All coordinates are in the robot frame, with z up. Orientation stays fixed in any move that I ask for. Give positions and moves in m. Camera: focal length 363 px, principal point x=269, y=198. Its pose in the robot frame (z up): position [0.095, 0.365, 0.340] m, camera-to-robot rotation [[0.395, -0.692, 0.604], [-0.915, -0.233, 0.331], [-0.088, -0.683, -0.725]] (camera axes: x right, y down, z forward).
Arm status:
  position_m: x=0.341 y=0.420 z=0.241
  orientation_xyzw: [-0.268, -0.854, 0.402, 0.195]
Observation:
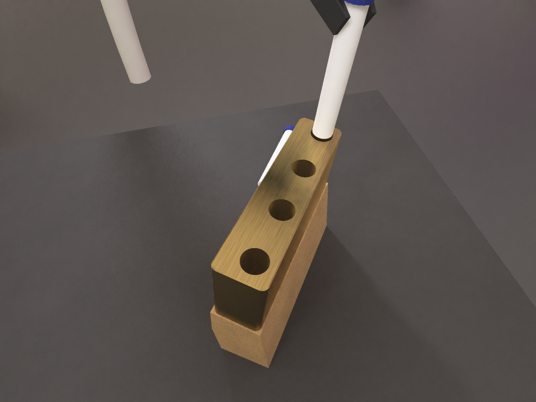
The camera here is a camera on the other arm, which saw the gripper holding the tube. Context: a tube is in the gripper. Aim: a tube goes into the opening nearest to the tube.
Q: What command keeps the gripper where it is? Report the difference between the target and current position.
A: x=0.000 y=0.000 z=0.000
